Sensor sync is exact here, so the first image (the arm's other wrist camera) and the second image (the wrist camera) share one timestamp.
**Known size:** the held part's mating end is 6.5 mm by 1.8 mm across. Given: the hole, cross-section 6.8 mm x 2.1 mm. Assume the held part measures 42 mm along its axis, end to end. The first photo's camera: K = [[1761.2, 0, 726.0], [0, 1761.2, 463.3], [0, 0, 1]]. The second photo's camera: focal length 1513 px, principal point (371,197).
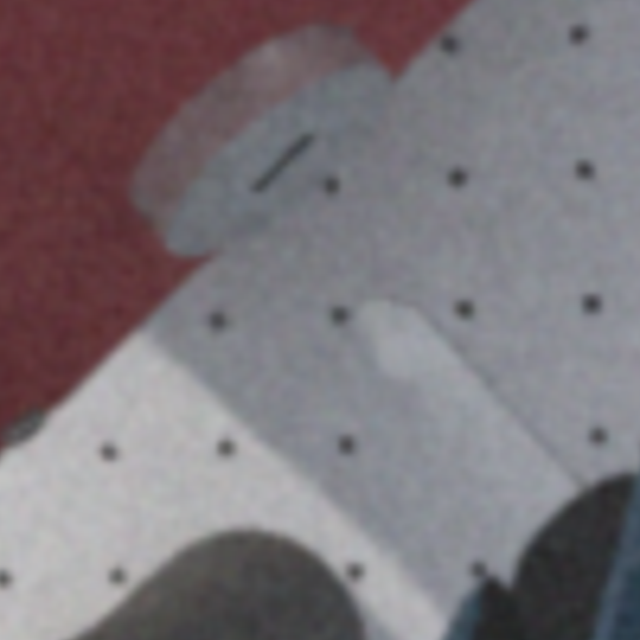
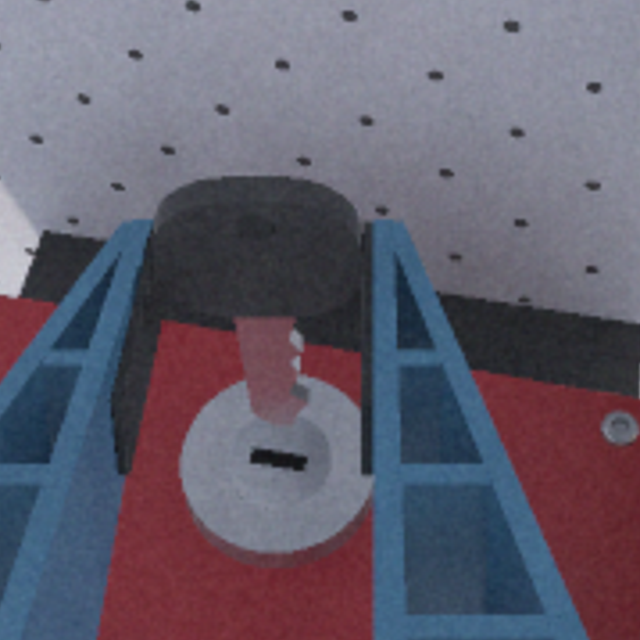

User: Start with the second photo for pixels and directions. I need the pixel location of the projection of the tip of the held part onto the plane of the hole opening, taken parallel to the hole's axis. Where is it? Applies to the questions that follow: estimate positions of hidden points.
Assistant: (290,475)
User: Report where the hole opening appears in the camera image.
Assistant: (278,459)
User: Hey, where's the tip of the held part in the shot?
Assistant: (284,418)
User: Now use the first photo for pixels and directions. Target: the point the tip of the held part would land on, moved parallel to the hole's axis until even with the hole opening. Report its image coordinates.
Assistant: (258,176)
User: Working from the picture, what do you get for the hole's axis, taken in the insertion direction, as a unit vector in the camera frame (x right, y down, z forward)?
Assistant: [-0.66, -0.75, 0.04]
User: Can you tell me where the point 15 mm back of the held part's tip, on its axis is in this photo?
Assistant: (491,440)
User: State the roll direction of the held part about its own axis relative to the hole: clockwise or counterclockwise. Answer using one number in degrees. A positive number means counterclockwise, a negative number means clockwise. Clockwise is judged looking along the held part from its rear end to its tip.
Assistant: 11
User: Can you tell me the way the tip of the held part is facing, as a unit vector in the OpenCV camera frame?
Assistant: [-0.67, -0.74, 0.04]
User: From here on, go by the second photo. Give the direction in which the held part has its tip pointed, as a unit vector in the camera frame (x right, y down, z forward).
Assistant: [0.03, 0.59, 0.80]
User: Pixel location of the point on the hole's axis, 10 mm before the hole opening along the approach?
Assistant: (273,419)
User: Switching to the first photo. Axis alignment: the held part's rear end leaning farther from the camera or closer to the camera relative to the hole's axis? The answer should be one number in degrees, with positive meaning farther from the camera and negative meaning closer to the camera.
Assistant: 0
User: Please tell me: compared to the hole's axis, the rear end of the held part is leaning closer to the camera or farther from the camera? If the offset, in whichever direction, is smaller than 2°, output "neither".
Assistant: neither
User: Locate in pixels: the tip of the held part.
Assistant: (369,305)
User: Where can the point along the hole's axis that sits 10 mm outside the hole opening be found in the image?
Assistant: (360,253)
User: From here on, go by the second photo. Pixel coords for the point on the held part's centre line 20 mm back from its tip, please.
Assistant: (269,322)
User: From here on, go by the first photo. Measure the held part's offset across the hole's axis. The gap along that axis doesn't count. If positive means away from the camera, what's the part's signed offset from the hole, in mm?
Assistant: -1.2 mm
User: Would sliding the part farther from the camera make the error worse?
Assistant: No
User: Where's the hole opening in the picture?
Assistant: (282,163)
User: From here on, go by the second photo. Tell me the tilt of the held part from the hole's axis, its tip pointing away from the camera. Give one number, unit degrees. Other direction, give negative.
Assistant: -1
